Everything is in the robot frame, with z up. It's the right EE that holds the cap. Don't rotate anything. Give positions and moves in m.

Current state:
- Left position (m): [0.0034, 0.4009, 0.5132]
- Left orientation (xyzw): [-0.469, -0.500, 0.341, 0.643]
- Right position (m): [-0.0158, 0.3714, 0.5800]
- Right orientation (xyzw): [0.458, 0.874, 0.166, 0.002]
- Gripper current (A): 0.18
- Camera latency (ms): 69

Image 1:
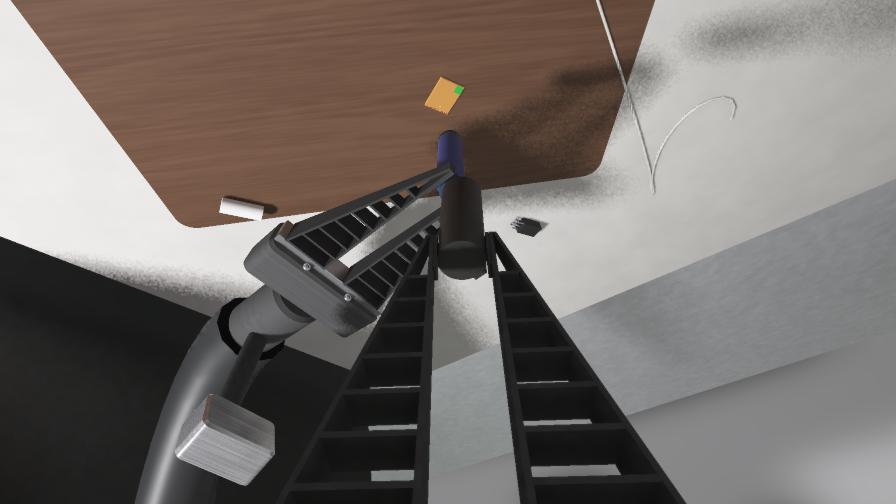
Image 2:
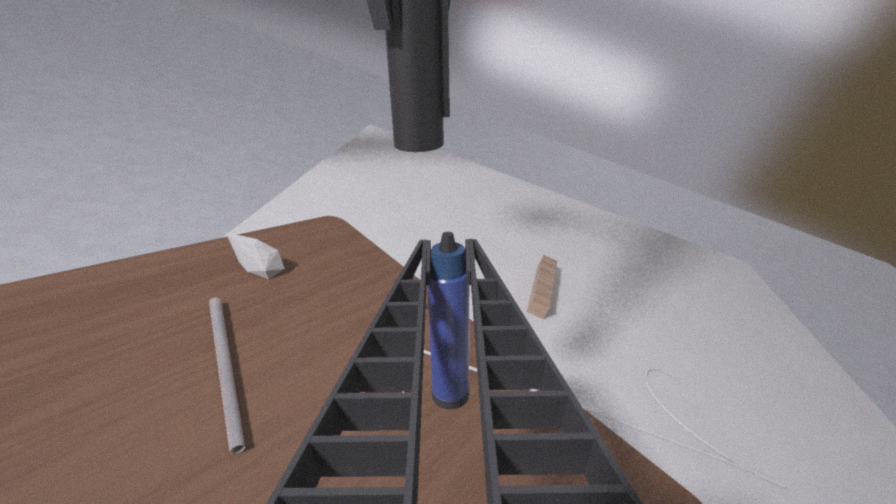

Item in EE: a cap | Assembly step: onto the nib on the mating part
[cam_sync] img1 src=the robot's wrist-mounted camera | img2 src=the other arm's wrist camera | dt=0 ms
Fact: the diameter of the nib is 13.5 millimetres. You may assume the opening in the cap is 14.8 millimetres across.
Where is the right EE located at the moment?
[-0.0158, 0.3714, 0.5800]
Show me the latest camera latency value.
69 ms
